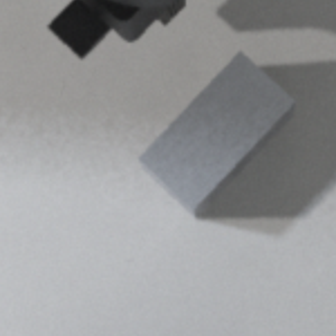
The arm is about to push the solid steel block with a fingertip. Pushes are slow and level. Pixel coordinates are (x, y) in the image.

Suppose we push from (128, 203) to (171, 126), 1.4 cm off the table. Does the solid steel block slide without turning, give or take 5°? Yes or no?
No
